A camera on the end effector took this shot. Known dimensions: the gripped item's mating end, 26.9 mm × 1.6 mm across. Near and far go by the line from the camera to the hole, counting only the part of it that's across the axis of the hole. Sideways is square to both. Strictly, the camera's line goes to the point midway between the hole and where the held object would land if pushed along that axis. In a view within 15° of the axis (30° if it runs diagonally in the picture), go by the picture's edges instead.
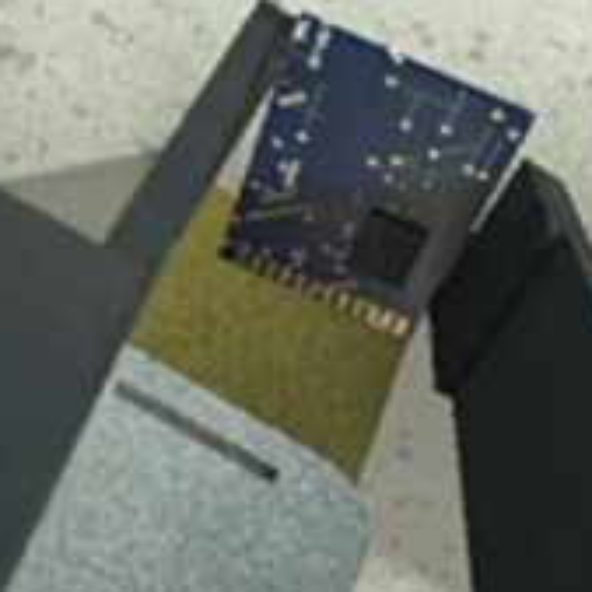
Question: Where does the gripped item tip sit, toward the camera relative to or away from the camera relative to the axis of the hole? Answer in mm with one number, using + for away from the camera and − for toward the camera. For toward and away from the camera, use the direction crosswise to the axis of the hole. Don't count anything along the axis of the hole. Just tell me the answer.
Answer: -1.7

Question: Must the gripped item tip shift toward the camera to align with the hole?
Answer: no

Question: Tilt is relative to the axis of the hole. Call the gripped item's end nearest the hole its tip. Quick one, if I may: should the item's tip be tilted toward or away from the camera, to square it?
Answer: Toward

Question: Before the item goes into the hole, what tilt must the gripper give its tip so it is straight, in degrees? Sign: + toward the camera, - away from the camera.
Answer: +6°

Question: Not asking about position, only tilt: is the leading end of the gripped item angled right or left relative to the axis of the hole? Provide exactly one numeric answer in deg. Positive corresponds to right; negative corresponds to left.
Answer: 9

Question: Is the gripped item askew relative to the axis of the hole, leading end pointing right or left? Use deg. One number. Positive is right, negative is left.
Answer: 9
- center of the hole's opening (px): (197, 432)
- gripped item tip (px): (315, 295)
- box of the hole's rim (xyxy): [111, 378, 281, 485]
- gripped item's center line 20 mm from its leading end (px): (357, 201)
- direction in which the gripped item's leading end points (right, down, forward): [-0.30, 0.63, 0.72]
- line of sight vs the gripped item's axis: 37°
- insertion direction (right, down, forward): [-0.48, 0.60, 0.64]
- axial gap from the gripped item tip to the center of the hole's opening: 41.7 mm
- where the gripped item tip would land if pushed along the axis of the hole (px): (194, 442)
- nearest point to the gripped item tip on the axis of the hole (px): (317, 284)
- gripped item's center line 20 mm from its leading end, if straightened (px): (388, 206)
